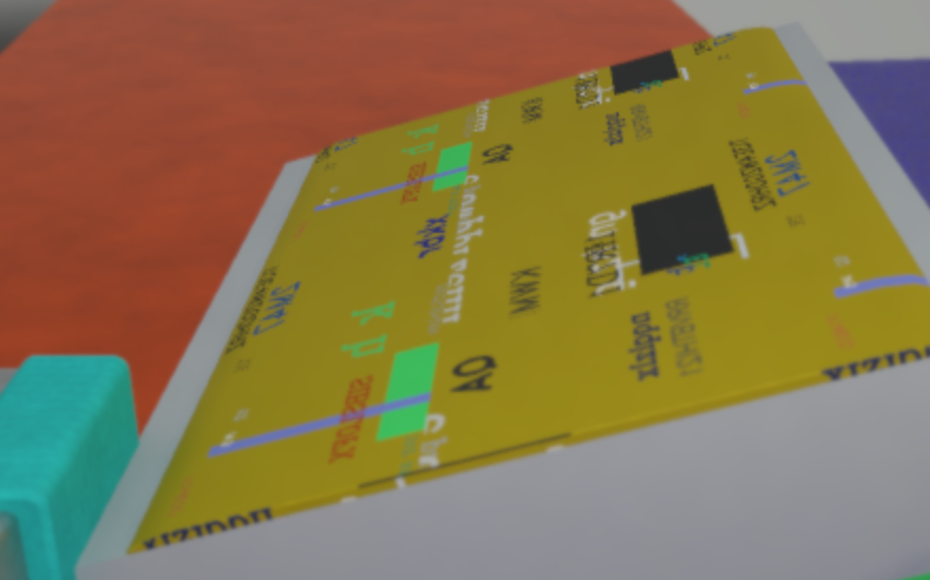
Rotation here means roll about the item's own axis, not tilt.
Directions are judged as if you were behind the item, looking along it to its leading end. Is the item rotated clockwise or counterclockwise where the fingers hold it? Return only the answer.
counterclockwise

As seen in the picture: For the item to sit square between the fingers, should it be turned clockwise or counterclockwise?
clockwise

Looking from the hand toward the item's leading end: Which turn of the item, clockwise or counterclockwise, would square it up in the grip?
clockwise

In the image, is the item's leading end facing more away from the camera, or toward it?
away

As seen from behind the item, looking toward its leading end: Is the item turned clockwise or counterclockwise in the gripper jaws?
counterclockwise
